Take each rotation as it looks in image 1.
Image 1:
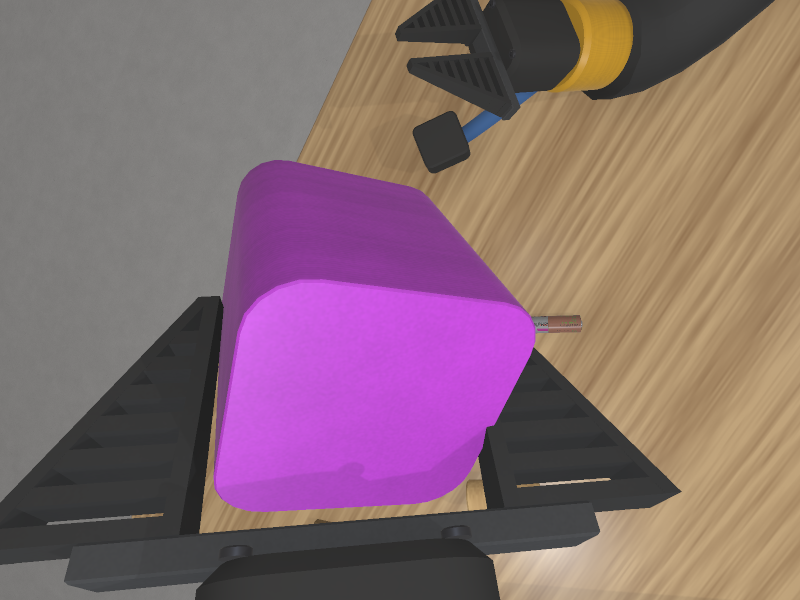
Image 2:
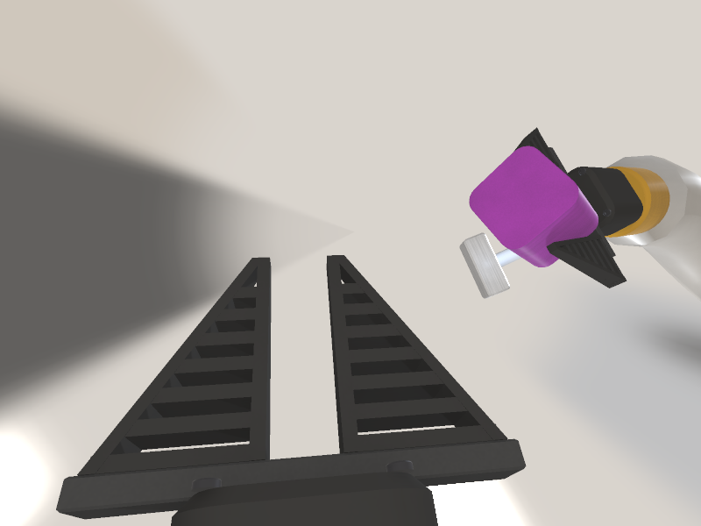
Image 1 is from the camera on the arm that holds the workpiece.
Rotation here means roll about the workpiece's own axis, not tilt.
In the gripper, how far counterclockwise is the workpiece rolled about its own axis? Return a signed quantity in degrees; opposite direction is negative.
-15
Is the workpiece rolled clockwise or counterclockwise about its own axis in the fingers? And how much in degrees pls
clockwise, 15°
